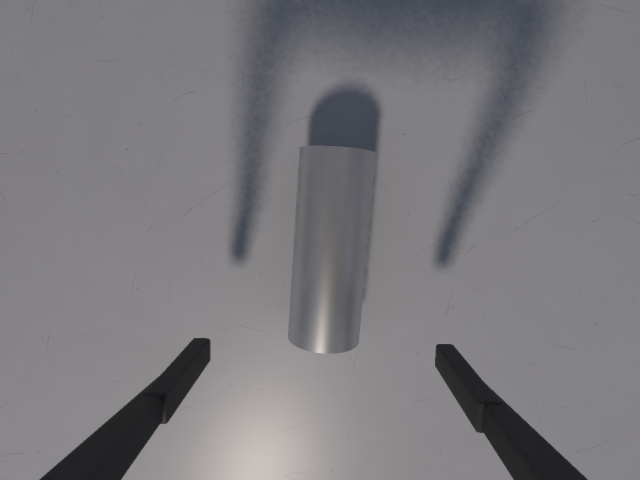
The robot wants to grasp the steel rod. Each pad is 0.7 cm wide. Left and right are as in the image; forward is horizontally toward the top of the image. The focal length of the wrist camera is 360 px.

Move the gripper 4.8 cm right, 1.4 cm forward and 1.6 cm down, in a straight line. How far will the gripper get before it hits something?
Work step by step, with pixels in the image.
Path of the gripper's tip: (322, 352) to (430, 308)
Height above the table: 3.6 cm to 2.0 cm
After 3.7 cm, a finger hits the steel rod at (295, 326).
Answer: About 3.7 cm

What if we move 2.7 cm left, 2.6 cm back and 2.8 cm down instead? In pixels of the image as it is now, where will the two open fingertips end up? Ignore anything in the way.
(176, 374) and (361, 378)

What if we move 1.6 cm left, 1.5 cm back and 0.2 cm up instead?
(172, 386) and (395, 392)
